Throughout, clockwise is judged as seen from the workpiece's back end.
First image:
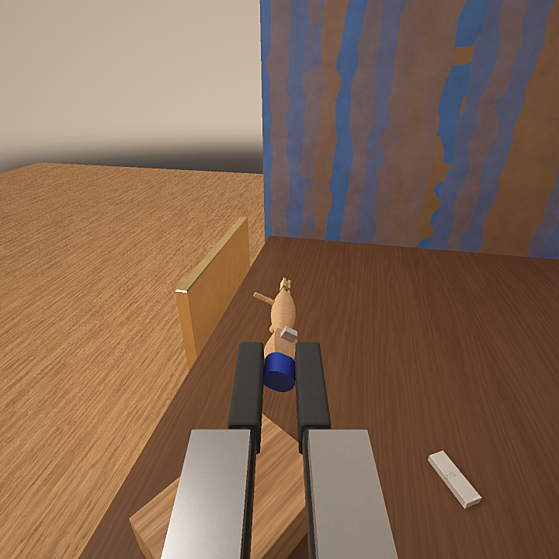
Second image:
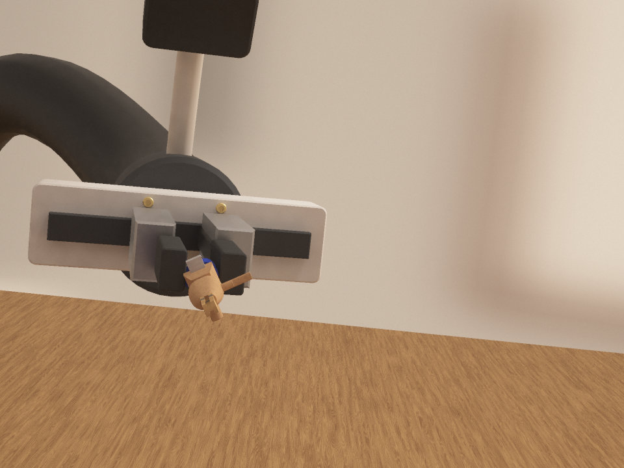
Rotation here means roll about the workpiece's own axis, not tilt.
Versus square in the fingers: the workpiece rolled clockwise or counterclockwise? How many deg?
clockwise, 28 degrees
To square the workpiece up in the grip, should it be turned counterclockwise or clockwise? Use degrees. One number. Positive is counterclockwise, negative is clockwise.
28
